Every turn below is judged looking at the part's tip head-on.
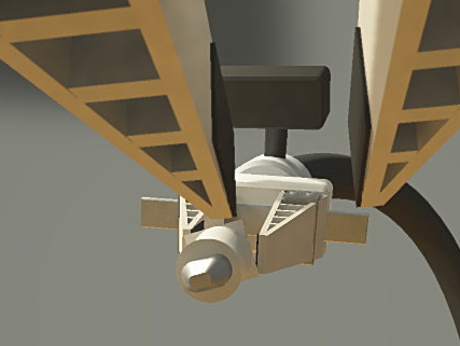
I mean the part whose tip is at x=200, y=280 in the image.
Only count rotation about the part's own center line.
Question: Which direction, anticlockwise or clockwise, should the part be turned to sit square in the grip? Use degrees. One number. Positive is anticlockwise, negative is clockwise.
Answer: -20
